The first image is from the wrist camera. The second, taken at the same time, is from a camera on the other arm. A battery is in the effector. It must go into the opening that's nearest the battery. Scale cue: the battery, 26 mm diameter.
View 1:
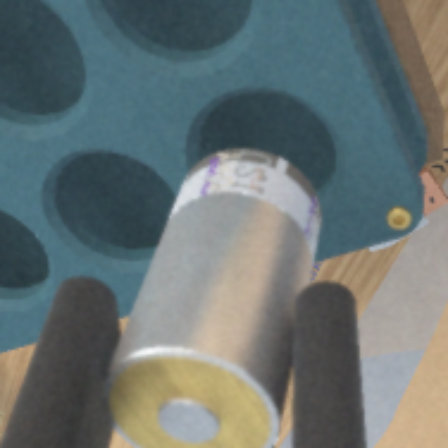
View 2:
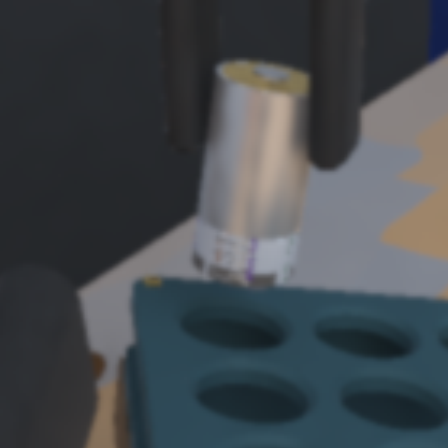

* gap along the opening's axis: 16 mm
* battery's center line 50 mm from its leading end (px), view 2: (270, 77)
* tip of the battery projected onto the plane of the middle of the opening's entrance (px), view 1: (265, 162)
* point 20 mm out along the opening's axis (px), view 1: (246, 224)
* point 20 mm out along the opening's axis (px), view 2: (244, 252)

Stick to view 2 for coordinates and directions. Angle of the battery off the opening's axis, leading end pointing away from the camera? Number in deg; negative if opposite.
0
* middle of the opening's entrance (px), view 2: (234, 322)

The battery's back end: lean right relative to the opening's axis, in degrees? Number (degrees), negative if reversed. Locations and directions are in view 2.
0
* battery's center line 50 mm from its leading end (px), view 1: (189, 416)
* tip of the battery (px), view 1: (250, 210)

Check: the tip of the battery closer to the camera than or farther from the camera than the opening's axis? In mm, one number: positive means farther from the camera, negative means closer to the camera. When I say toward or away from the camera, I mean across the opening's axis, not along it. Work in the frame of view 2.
0
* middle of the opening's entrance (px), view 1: (264, 162)
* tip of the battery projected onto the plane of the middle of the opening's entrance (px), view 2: (234, 322)
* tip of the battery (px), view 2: (242, 267)

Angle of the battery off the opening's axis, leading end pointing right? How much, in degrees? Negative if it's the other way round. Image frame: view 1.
0
